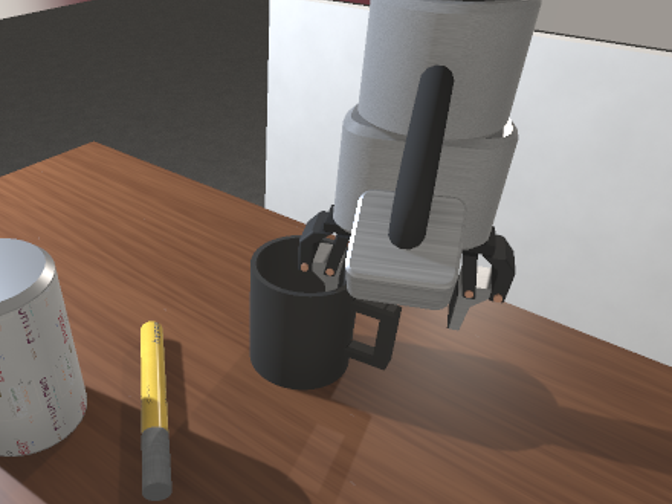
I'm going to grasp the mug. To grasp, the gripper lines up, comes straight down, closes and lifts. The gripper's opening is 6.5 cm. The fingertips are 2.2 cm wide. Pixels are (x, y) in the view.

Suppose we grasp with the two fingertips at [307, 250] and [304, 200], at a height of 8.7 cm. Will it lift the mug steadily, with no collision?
No
